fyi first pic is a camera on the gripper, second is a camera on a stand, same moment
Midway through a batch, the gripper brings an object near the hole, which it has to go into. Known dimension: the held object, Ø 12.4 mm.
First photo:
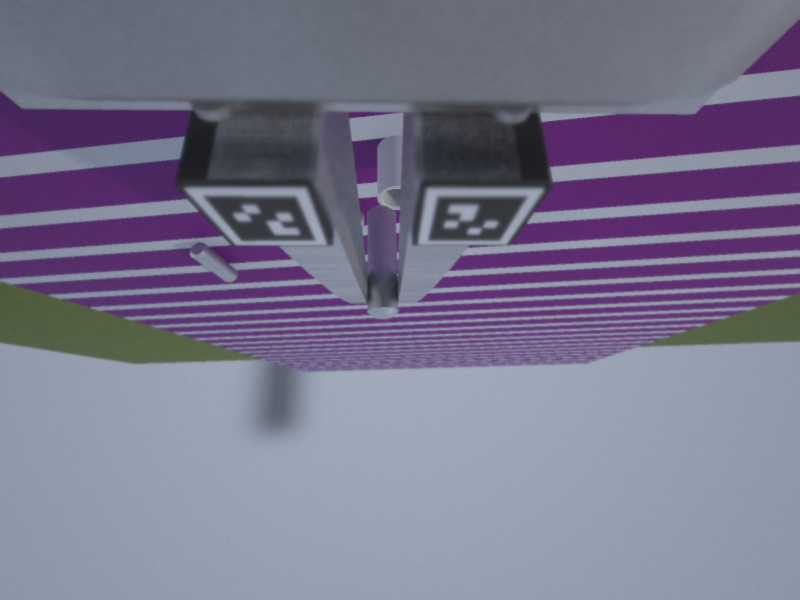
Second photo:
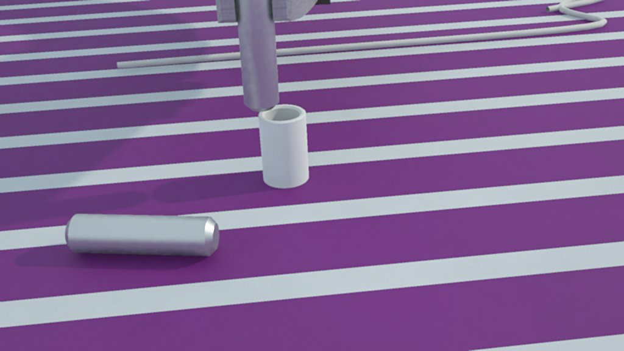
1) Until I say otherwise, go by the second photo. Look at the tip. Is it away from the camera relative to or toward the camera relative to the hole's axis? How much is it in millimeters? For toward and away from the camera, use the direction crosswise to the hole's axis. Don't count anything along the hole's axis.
Toward, 2 mm
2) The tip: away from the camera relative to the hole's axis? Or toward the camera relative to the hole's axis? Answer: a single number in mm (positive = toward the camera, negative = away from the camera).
2
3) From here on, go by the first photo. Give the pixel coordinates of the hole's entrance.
(396, 199)
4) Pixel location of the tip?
(381, 210)
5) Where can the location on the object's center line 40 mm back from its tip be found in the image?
(382, 297)
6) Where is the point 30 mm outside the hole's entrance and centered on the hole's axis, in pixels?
(397, 262)
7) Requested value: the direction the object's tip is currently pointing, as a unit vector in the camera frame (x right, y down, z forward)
[-0.03, -0.96, 0.29]
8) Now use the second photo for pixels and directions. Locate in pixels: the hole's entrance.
(281, 113)
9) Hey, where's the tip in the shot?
(262, 106)
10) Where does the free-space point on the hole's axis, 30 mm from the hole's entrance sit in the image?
(276, 32)
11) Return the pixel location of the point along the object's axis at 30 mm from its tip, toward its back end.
(256, 24)
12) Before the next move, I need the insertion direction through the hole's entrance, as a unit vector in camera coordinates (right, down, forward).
[0.04, 0.89, 0.46]
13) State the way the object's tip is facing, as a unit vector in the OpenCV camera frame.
[0.03, 0.87, 0.48]
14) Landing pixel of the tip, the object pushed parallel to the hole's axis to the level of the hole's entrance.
(262, 116)
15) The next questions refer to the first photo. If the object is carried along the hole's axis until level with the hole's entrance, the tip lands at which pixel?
(381, 203)
